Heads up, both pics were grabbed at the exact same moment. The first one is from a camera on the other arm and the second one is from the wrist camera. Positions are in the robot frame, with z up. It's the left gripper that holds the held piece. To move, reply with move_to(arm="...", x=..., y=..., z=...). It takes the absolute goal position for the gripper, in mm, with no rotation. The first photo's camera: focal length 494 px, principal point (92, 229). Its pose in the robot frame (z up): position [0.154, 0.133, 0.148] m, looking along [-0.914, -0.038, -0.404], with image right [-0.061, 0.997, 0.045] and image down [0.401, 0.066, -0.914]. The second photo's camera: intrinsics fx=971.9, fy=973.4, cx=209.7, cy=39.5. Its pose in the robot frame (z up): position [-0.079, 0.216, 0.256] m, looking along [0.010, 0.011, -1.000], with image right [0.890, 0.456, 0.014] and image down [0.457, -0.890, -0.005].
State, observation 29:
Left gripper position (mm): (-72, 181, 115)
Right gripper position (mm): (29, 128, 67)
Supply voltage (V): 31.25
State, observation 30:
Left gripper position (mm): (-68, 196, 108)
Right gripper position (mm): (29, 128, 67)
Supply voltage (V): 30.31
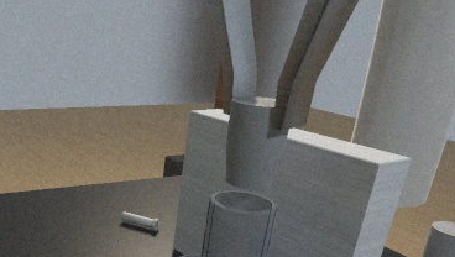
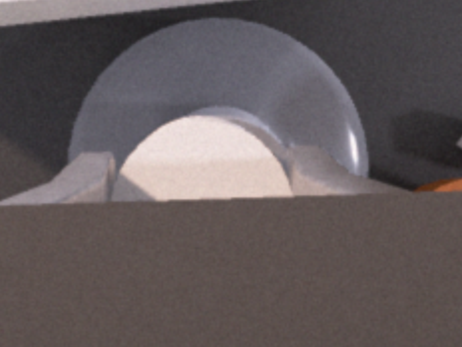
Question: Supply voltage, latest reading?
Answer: 30.31 V

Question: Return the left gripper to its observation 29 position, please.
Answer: move_to(arm="left", x=-72, y=181, z=115)

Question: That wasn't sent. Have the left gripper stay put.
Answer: move_to(arm="left", x=-68, y=196, z=108)
